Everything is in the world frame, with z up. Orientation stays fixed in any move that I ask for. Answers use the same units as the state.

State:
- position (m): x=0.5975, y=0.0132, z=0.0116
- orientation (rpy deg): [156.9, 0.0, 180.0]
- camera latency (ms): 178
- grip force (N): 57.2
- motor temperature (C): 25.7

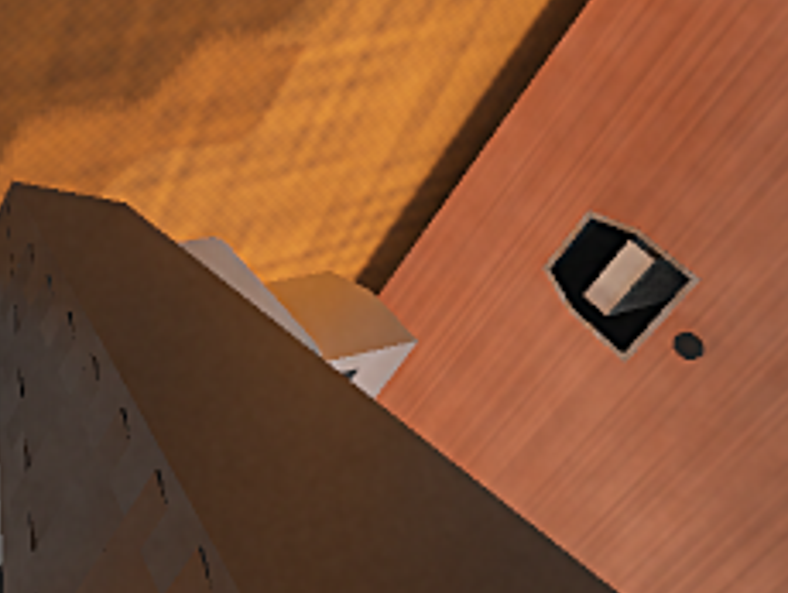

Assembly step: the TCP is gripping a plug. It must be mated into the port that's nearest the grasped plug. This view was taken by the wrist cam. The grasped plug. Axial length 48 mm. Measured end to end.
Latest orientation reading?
[156.9, 0.0, 180.0]
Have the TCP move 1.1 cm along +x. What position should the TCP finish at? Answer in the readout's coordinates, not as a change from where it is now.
x=0.6085, y=0.0132, z=0.0116
